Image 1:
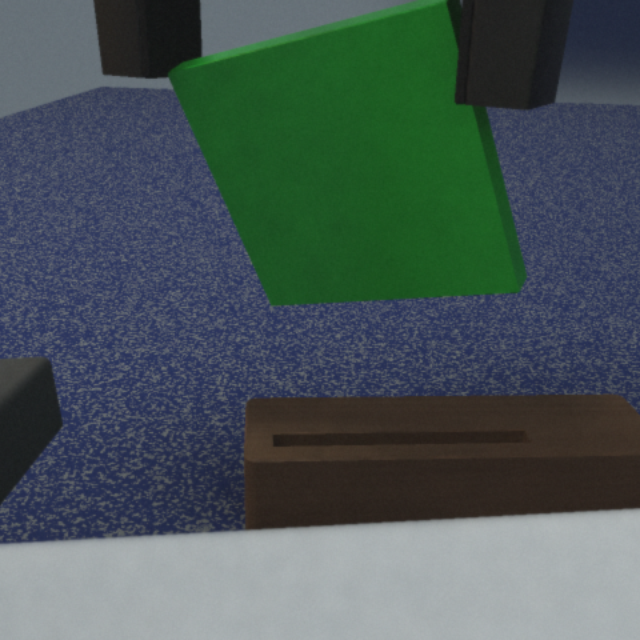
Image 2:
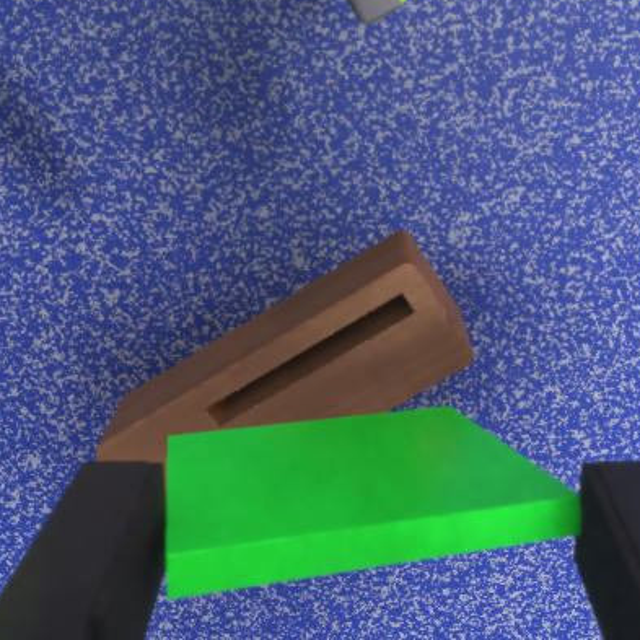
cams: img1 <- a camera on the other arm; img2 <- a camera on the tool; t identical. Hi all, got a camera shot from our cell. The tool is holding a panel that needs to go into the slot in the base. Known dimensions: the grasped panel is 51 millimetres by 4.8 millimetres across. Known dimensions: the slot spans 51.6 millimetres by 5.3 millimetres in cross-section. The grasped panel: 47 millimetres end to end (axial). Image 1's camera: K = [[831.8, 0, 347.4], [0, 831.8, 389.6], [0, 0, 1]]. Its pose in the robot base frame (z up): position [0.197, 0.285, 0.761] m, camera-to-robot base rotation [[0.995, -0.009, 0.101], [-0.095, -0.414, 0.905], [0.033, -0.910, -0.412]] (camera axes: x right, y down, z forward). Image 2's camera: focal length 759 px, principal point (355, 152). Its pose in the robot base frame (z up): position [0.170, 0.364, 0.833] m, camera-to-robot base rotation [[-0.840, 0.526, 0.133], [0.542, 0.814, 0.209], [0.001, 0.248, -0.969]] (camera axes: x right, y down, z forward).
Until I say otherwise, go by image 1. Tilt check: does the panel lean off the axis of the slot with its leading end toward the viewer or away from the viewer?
away

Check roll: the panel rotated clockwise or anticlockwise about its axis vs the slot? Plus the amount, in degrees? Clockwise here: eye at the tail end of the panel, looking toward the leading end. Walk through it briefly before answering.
Across its leading end, its midline runs from (277, 299) to (523, 285)
Matched to the slot, that would run from (260, 340) to (522, 244)
So it's rolled about 33° clockwise
=> clockwise, 33 degrees

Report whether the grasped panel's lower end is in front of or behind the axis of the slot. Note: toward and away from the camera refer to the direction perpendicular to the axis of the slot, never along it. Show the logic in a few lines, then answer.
Image 1: leading end at (389, 293), slot at (402, 437)
Image 2: leading end at (315, 433), slot at (308, 362)
Let g be the gap along the axis, d the offset away from image 1's camera, and s the offset to the right in image 1
s ≈ -4.2 mm
In image 1 it looks 26.2 mm out along the axis: 0.89 g + 0.46 d + 0.01 s = 26.2
In image 2 it looks 2.7 mm across the axis (right is positive): 0.5 d - 0.87 s = 2.7
Solving: g = 30.5 mm, d = -1.9 mm
=> in front

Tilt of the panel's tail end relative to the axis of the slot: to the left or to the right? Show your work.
Leading end at (389, 293)
30 mm back along its center line: (335, 139)
If it were straight, that would be at (399, 122)
The difference has a component of 61.4 px to the left
At about 6.01 px/mm, that's 61.4 / 6.01 = 10.2 mm
Its tail end leans asin(10.2 / 30) = 20° that way, so its leading end points to the right
=> left

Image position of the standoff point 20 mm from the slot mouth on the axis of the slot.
(409, 344)

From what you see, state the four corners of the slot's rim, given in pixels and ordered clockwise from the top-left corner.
(273, 433), (524, 429), (532, 441), (273, 445)

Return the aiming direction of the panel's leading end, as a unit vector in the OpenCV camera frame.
[0.32, 0.78, 0.54]

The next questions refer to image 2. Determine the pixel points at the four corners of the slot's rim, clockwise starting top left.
(204, 410), (401, 293), (415, 313), (218, 427)

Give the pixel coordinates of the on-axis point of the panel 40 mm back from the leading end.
(373, 521)

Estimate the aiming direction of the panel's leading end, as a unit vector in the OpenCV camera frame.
[-0.24, 0.08, 0.97]

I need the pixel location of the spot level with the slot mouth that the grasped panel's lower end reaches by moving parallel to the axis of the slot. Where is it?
(322, 348)

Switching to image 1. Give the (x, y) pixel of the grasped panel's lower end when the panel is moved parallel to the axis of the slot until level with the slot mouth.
(381, 440)

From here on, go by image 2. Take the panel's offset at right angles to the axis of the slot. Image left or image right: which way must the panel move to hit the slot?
Image left

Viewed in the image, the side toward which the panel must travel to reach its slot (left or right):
Left
